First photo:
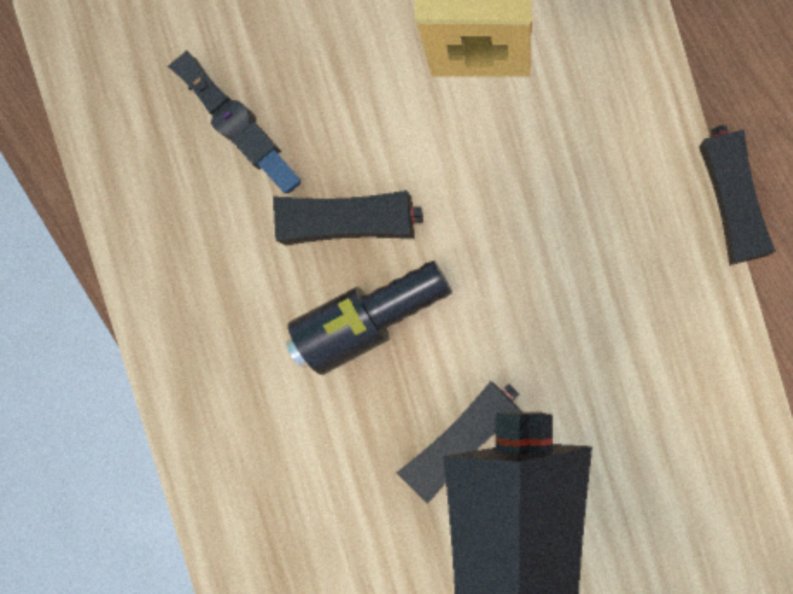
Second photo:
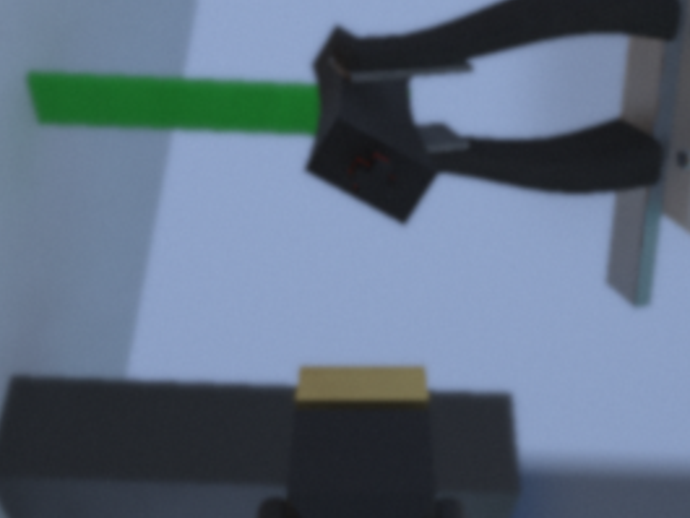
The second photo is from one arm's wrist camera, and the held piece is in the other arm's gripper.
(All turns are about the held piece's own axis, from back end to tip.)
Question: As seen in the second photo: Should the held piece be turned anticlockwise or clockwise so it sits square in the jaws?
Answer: anticlockwise

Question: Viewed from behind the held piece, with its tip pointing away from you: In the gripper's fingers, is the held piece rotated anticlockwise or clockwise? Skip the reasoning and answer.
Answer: anticlockwise

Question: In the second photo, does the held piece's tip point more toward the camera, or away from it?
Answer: toward

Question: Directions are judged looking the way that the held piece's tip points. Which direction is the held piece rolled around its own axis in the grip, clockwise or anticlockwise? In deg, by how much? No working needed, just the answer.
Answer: 28° anticlockwise
